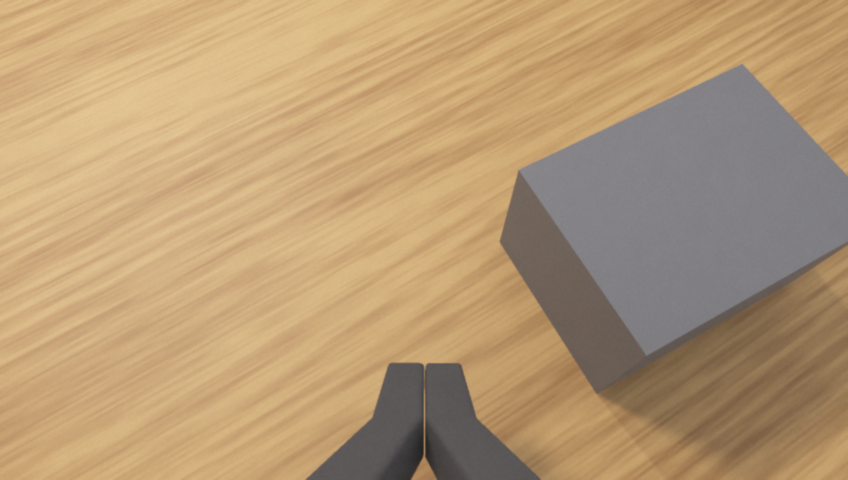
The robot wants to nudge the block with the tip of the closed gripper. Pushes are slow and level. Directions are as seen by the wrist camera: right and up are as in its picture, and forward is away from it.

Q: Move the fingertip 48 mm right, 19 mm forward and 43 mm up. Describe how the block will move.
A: It slides, and turns clockwise by about 15° (seen from above).
